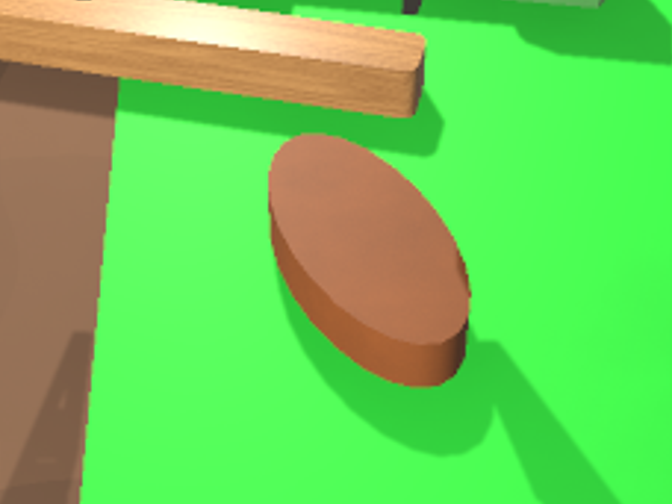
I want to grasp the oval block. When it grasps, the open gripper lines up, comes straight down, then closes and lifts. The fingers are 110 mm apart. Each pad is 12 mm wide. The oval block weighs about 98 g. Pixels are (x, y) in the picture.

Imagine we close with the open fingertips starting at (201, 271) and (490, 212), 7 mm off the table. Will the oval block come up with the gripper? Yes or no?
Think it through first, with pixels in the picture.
Way in: clear.
The fingers overlap it by 14 mm from their tips.
Width at the pads: 55 mm
Once gripped, the pads press on it about 5° from head-on.
Weight: about 98 g
Center of mass: (365, 253), 12 mm horizontally from the middle of where it's gripped
The pads can hold that.
Answer: Yes
